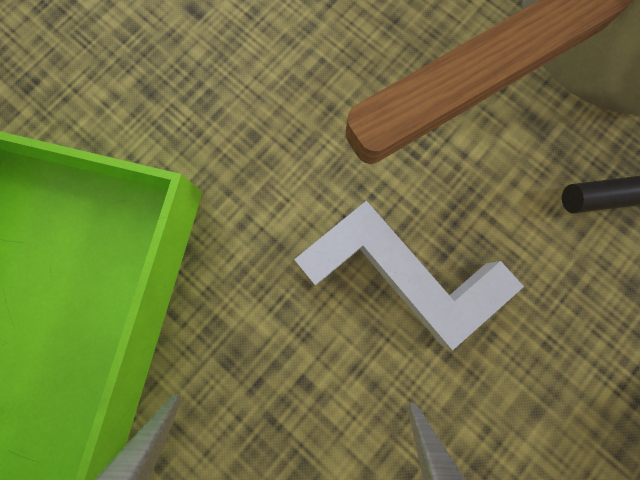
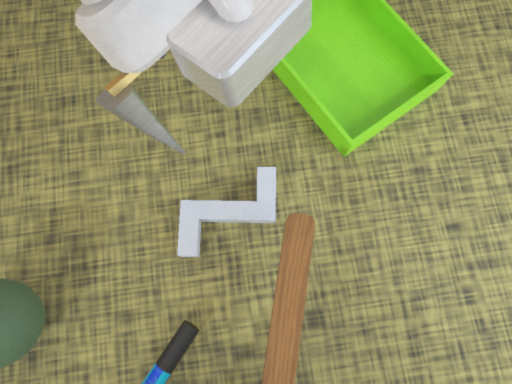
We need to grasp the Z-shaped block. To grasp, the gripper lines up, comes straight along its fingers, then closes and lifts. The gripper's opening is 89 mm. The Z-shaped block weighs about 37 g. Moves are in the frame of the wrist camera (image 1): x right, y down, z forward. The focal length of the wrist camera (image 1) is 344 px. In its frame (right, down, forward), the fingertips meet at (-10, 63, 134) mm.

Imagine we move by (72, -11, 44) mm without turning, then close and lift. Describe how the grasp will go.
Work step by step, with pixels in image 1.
Open fingertips: (353, 338) and (526, 343)
Their height above the table: 9 mm
Way in: clear.
The fingers overlap it by 8 mm from their tips.
They only catch its edge, so the first finger pushes it aside.
Answer: A finger catches its edge, and pushes it aside.

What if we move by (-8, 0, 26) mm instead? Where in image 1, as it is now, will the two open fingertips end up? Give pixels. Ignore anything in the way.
(187, 372) and (377, 378)

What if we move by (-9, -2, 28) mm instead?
(186, 365) and (374, 372)

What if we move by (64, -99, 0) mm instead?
(343, 145) and (572, 151)
